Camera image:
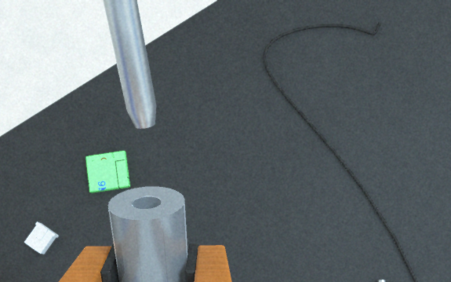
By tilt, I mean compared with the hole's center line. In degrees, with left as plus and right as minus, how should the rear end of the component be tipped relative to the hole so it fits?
-6°
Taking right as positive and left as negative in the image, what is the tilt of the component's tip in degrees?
6°
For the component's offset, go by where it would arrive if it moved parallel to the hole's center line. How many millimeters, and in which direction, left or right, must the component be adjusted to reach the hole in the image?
1.2 mm, left
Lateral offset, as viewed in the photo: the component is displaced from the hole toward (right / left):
Right
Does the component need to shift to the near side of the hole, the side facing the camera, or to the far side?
far
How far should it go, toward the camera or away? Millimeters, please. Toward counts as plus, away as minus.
-13.0 mm
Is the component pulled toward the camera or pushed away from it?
pulled
